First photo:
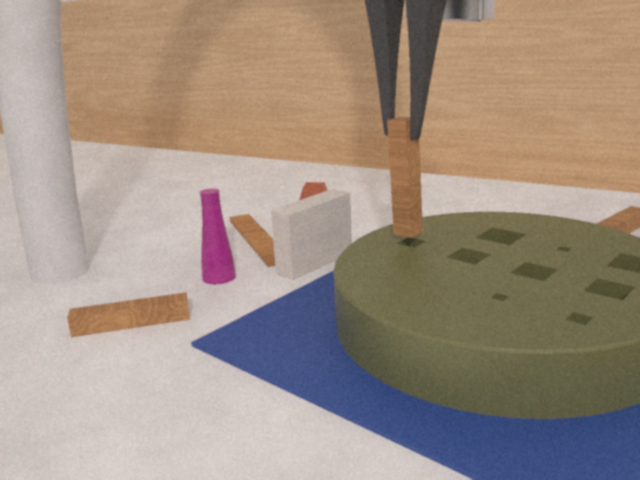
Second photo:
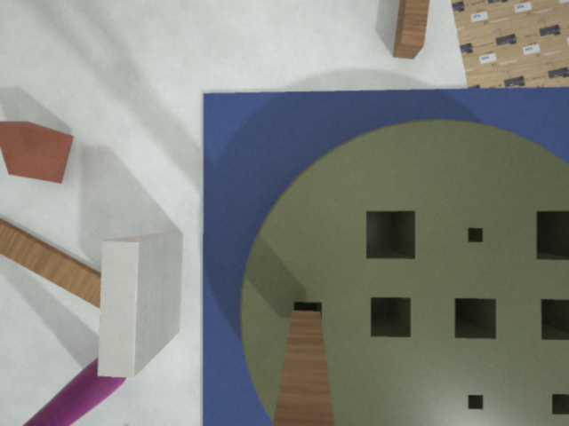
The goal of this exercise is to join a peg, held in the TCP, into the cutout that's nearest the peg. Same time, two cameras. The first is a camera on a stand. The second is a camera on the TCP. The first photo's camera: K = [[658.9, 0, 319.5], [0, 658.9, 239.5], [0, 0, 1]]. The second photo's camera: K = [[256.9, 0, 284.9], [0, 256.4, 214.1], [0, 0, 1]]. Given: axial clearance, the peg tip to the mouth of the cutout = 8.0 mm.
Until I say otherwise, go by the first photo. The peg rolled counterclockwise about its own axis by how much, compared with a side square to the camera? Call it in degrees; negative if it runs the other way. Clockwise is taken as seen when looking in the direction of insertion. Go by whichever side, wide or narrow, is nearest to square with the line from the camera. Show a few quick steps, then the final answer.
Across its tip, its midline runs from [399, 231] to [417, 234]
Square to the camera, that would run from [397, 233] to [418, 232]
So it's rolled about 35° clockwise
Answer: -35

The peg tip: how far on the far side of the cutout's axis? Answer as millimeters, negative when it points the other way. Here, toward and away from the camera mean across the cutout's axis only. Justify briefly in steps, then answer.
The first photo: tip at [408, 233], cutout at [411, 242]
The second photo: tip at [306, 325], cutout at [307, 316]
Let g be the gap along the axis, d the offset away from the first photo's camera, and s the offset to the right in the first photo
s ≈ -2.4 mm
In the first photo it looks 7.1 mm out along the axis: 0.93 g + 0.36 d = 7.1
In the second photo it looks 4.8 mm out along the axis: 0.37 g - 0.83 d - 0.42 s = 4.8
Solving: g = 8.0 mm, d = -1.0 mm
Answer: -1.0

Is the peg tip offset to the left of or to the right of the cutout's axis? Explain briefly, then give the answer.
Tip at [408, 233], cutout at [411, 242]
Gap along the axis ≈ 8.0 mm
Pushed straight in, it lands at [408, 242]
Its miss has a component of 3.1 px left
Scale that way ≈ 1.29 px/mm
Offset = 3.1 / 1.29 = 2.4 mm
Answer: left

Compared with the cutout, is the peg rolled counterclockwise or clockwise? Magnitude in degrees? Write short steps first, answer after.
Across its tip, its midline runs from [399, 231] to [417, 234]
Matched to the cutout, that would run from [399, 231] to [417, 234]
So it's rolled about 0°
Answer: 0°

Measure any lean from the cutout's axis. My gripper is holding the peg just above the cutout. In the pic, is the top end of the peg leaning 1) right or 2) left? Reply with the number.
2

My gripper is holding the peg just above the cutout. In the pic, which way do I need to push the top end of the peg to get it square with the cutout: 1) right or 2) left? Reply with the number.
1
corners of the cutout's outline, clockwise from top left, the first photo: [395, 243], [408, 236], [426, 241], [414, 247]
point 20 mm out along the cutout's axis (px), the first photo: [411, 218]
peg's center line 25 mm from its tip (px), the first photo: [406, 202]
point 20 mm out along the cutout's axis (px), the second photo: [309, 330]
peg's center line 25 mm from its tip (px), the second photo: [305, 346]
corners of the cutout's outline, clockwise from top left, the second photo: [293, 301], [321, 302], [321, 330], [293, 329]
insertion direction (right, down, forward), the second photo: [0.04, 0.00, 1.00]
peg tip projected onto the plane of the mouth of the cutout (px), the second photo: [305, 319]
